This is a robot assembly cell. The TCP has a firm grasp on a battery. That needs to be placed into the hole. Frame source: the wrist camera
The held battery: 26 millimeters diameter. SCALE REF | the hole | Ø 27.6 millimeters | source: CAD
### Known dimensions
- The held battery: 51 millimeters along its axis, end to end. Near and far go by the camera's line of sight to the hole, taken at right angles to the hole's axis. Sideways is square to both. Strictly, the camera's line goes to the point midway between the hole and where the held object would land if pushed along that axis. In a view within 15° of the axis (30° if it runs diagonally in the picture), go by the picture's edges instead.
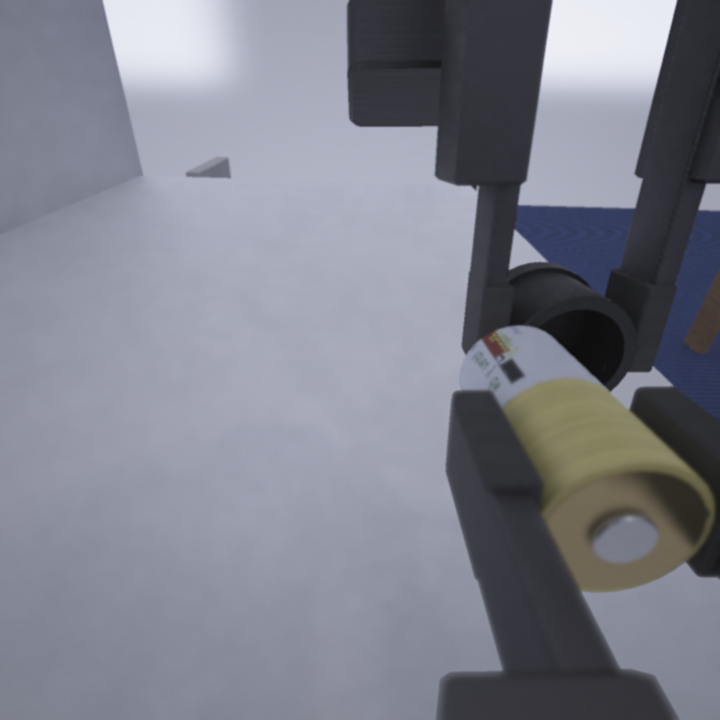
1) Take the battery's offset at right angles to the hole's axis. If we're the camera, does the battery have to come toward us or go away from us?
away from us
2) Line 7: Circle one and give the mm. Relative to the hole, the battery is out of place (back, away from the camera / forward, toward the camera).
Forward, toward the camera, 13.8 mm
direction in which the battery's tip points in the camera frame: [-0.01, -0.43, 0.90]
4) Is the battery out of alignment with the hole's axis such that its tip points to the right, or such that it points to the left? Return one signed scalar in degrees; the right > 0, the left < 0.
0.0
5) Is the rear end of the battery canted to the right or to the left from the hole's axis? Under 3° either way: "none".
none
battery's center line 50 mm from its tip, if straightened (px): (621, 534)
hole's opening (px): (572, 357)
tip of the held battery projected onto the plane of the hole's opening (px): (499, 357)
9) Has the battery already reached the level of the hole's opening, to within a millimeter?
no
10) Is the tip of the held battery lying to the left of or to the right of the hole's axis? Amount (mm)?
left, 14.0 mm
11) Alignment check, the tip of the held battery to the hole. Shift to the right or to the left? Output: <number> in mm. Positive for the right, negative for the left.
14.0
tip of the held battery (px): (511, 374)
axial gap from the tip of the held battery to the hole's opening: 9.9 mm
